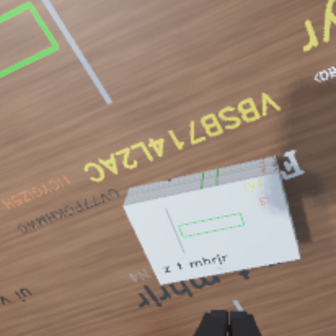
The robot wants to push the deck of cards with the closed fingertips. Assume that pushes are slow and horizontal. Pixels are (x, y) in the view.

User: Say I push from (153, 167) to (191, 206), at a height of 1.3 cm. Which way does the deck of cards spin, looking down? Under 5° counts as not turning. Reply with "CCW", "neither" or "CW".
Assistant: neither
